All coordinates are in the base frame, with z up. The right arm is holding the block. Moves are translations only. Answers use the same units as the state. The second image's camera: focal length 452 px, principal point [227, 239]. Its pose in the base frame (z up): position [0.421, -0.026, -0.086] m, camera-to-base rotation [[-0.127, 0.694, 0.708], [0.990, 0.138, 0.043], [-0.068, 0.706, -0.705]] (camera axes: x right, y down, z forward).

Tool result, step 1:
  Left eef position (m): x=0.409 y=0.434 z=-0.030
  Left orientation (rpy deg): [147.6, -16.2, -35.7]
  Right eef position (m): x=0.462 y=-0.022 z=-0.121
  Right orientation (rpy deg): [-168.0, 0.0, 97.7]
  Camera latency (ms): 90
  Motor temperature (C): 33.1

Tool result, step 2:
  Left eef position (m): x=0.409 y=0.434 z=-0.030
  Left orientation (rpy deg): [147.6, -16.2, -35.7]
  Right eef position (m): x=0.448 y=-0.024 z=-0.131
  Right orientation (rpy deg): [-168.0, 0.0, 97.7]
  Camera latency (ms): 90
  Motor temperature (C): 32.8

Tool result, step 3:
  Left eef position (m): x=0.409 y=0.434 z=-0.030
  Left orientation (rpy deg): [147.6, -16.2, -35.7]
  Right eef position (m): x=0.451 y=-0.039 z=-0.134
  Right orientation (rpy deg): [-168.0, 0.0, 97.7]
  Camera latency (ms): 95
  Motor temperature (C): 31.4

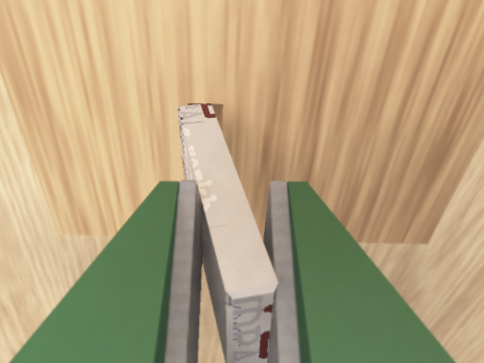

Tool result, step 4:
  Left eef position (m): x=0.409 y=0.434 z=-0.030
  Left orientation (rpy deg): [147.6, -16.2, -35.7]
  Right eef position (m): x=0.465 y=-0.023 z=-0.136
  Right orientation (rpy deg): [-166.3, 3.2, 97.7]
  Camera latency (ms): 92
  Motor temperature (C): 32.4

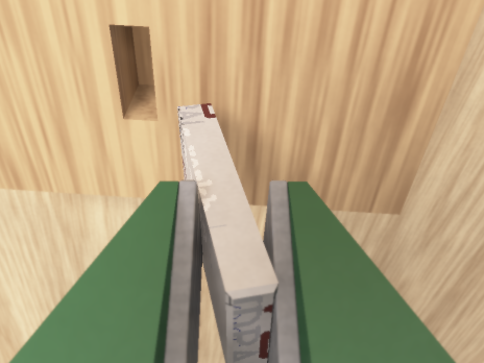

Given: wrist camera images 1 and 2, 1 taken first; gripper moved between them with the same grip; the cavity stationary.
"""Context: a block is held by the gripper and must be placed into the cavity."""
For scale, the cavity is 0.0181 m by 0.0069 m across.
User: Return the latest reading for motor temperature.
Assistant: 32.4 C

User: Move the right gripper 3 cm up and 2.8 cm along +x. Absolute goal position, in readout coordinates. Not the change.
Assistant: x=0.493 y=-0.023 z=-0.106
